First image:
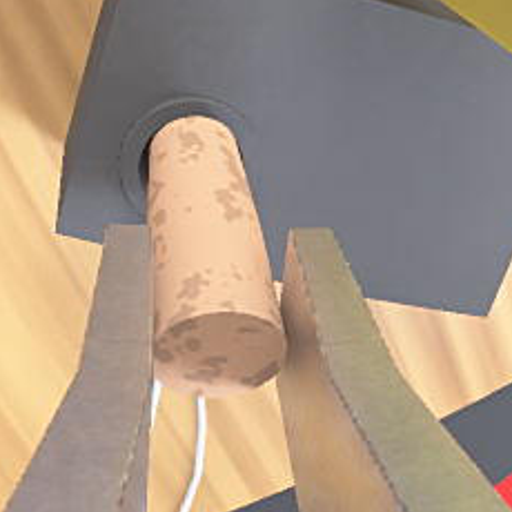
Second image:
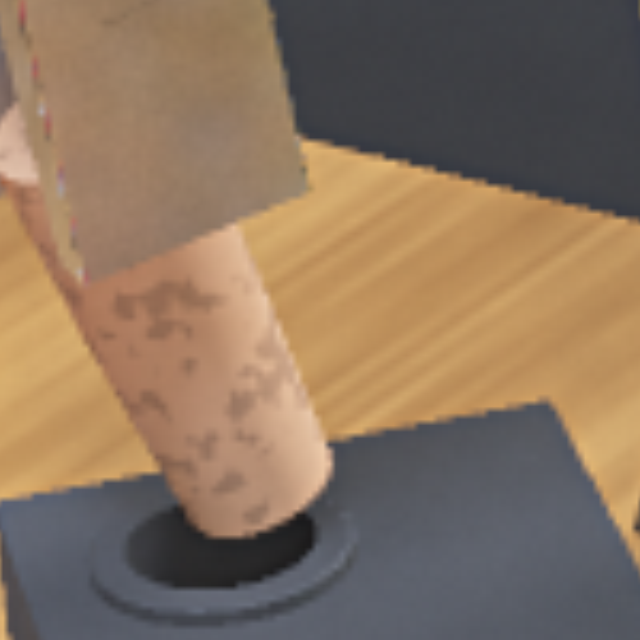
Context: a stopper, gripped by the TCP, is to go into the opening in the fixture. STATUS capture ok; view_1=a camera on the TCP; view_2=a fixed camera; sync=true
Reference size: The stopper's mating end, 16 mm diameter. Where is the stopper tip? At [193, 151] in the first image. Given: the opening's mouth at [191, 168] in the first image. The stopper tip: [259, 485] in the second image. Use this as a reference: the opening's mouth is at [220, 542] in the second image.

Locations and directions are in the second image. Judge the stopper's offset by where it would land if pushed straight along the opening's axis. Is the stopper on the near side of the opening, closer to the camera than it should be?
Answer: No
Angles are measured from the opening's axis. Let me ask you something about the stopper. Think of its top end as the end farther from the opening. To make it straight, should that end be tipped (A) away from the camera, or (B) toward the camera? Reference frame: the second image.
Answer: A
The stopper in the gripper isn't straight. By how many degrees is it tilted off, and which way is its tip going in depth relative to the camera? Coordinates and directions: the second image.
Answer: 6°, tip away from the camera
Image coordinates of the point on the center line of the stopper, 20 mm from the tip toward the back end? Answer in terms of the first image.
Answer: [204, 240]
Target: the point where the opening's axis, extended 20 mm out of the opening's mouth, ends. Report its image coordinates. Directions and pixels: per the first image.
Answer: [204, 219]
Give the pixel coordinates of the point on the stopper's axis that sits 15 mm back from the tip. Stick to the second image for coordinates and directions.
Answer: [195, 353]
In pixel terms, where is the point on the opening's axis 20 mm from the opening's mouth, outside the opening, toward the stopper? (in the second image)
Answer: [198, 337]
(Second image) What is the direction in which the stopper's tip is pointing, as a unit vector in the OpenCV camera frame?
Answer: [0.36, 0.82, 0.44]
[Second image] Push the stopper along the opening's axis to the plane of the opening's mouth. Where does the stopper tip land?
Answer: [264, 527]
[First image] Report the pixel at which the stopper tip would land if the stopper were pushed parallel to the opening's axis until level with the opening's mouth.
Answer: [190, 143]
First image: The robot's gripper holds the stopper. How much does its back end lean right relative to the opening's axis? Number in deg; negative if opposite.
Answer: -6
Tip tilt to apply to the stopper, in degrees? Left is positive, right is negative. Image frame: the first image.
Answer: +6°
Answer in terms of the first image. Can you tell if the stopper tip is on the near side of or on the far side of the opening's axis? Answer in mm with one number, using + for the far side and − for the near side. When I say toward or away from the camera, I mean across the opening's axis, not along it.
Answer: -4.2
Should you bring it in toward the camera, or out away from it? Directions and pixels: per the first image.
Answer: Out away from it
